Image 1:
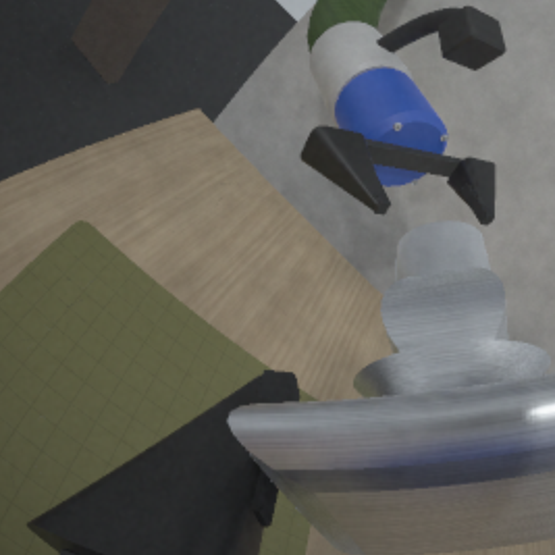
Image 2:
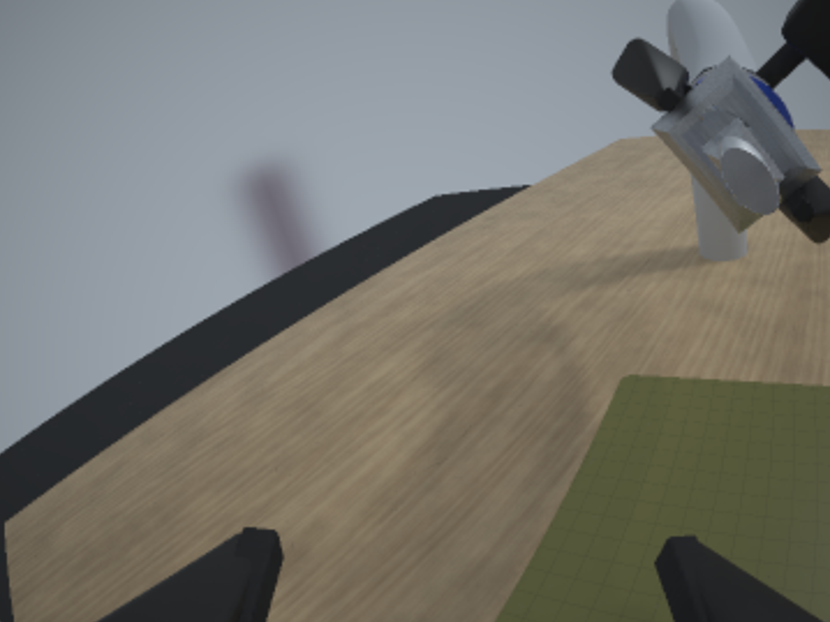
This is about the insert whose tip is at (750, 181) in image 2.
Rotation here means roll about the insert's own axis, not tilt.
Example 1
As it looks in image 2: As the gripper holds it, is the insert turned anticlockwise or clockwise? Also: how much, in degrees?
clockwise, 12.5°

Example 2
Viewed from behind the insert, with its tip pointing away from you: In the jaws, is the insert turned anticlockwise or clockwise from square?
anticlockwise

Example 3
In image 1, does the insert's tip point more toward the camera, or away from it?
away
